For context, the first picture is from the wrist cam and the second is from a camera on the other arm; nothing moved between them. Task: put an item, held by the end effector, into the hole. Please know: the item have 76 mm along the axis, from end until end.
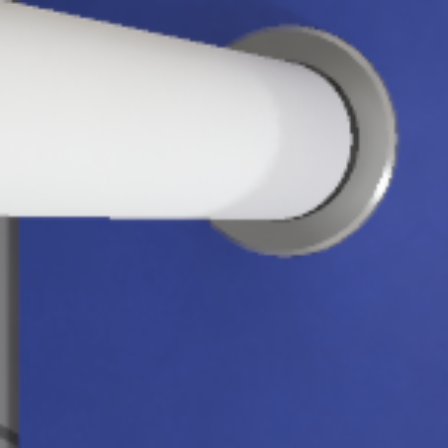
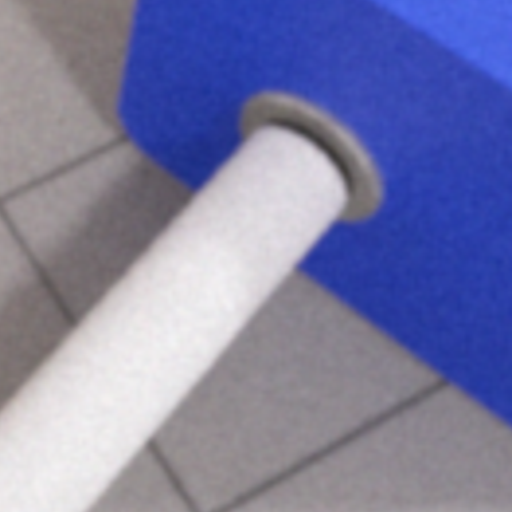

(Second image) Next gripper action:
It's lined up and straight, so slide it straight in.
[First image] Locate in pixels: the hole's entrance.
(281, 140)
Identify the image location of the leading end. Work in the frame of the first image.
(275, 140)
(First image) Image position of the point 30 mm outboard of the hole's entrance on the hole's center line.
(109, 120)
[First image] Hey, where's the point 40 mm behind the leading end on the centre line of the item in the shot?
(21, 111)
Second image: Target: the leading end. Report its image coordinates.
(297, 171)
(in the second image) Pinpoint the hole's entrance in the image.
(305, 161)
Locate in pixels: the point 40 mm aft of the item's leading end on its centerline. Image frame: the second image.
(47, 455)
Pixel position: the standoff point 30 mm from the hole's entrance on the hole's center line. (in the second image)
(124, 366)
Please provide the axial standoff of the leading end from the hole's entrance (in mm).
1.6 mm
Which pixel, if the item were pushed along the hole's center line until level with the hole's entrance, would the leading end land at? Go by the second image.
(305, 161)
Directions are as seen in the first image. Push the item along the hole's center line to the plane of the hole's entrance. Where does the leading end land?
(282, 141)
